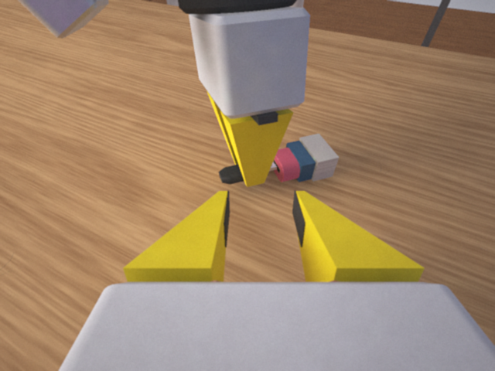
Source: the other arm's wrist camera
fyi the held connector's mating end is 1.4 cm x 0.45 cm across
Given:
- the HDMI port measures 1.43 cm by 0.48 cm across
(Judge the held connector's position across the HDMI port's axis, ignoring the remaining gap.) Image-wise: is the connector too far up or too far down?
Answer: Too far up
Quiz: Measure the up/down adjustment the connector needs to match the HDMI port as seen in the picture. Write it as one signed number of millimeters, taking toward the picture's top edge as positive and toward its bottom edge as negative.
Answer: -2 mm
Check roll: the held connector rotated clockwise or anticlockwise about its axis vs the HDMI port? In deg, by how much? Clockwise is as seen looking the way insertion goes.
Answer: Unclear from this view: somewhere between 2.0° anticlockwise and 32.0° anticlockwise. A closer look or another angle would help.
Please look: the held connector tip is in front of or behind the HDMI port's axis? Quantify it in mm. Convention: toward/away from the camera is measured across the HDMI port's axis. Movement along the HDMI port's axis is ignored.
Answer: Can't tell exactly from this view: somewhere between 9 mm in front and 3 mm behind. I'd look again from closer, or from another side.
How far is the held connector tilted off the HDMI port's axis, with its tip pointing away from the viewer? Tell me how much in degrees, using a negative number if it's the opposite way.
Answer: 0.0
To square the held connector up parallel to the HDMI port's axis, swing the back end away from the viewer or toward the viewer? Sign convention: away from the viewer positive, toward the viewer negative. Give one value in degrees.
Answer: 0.0
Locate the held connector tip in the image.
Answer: [273, 164]
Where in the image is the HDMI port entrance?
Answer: [276, 166]
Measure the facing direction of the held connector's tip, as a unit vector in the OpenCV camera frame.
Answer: [0.95, -0.23, 0.22]
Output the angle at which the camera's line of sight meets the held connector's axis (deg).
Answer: 71.0°
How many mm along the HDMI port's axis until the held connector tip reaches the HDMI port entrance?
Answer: 3 mm
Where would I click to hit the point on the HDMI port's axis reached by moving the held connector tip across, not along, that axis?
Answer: [273, 167]
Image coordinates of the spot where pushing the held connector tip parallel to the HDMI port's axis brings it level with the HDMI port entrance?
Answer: [277, 164]
